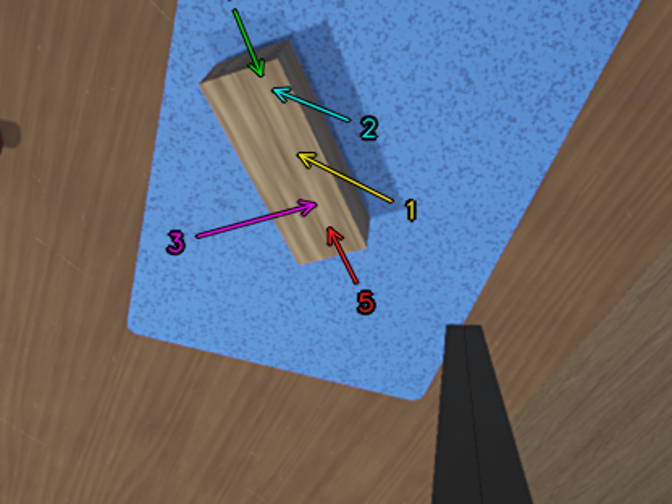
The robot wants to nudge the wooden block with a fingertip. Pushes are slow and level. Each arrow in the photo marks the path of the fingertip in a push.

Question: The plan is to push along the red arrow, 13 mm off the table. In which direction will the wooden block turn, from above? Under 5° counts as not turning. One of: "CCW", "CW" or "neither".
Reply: neither
